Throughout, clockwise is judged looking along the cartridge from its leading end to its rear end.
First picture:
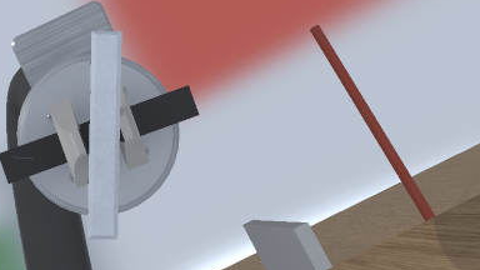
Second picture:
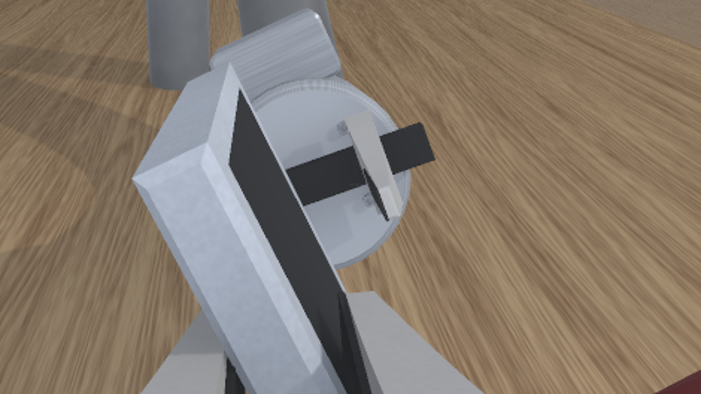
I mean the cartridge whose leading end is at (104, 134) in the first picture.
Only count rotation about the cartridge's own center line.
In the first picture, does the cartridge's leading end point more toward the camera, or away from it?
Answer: toward

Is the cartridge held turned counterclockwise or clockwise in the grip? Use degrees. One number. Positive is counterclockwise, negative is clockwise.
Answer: -21
